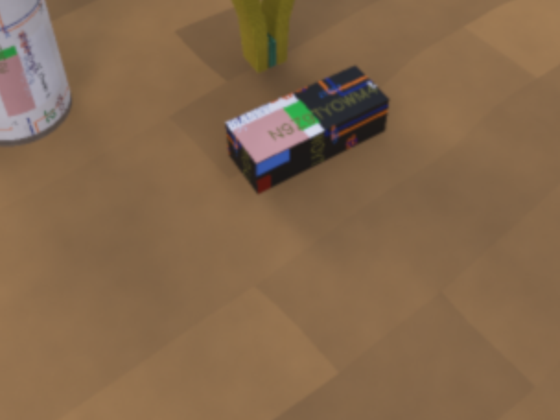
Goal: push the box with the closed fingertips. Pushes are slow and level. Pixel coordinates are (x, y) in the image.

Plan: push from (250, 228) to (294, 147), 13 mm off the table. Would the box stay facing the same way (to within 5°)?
No.
